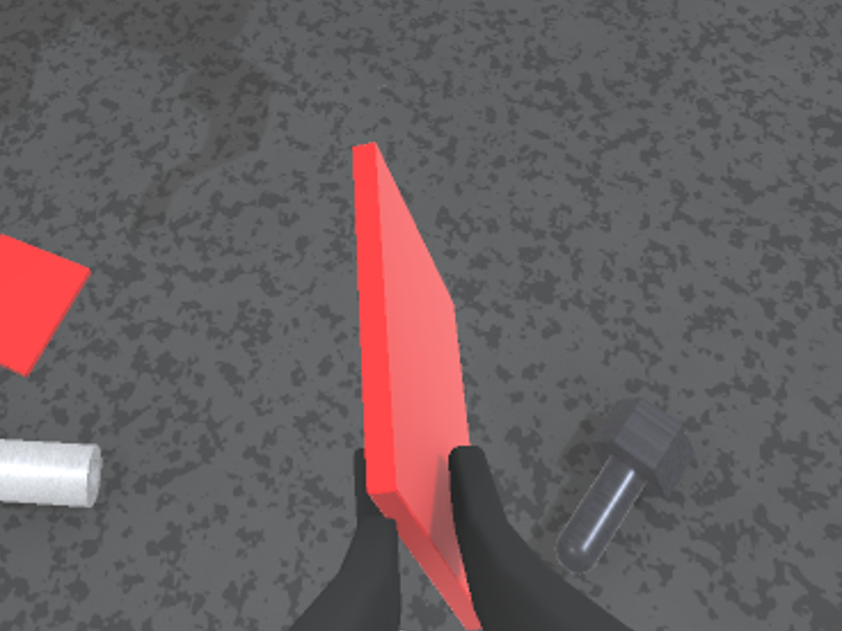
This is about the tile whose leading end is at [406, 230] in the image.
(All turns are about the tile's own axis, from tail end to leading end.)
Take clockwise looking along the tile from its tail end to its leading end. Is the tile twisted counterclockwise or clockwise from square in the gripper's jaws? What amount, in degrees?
17° counterclockwise
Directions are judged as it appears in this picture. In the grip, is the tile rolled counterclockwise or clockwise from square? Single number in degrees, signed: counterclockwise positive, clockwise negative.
17
